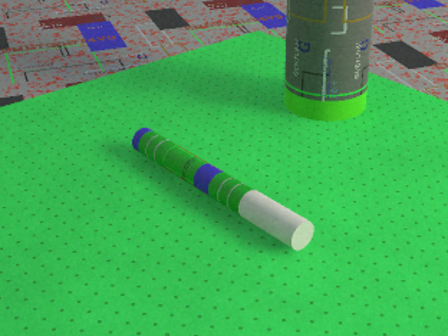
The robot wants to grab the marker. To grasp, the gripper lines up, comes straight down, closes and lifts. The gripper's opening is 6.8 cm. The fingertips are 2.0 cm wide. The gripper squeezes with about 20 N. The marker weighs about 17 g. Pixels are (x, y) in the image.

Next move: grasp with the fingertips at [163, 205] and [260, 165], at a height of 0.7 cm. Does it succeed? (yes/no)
yes
